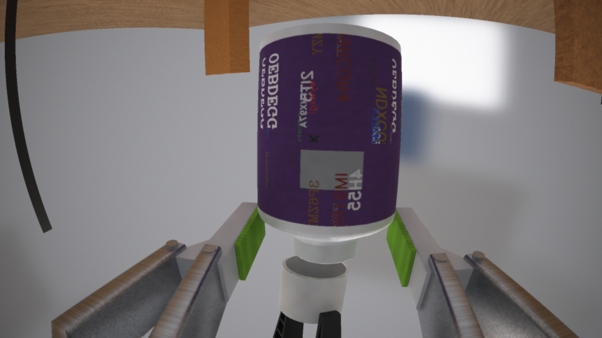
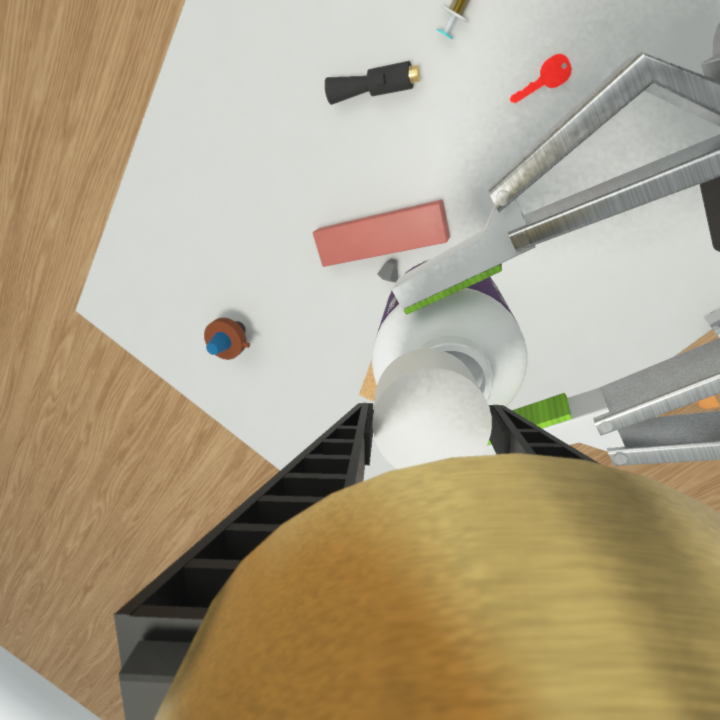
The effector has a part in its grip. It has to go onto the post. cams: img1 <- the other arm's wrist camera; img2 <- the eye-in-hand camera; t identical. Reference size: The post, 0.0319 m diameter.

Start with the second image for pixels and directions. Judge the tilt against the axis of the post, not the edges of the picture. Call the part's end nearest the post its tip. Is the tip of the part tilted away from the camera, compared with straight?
Yes
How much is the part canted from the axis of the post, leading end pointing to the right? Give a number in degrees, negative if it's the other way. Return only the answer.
-4
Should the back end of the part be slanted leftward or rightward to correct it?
It should be slanted leftward.
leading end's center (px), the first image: (316, 265)
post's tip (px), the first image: (324, 249)
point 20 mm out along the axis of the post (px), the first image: (322, 283)
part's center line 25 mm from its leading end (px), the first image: (310, 304)
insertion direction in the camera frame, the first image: [0.02, -0.99, -0.15]
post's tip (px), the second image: (450, 383)
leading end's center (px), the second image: (426, 397)
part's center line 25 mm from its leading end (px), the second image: (431, 423)
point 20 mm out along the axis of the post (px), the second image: (452, 406)
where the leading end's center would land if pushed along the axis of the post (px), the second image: (426, 382)
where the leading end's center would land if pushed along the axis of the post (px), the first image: (316, 242)
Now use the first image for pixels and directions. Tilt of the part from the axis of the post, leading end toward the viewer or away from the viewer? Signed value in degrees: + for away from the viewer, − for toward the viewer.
7
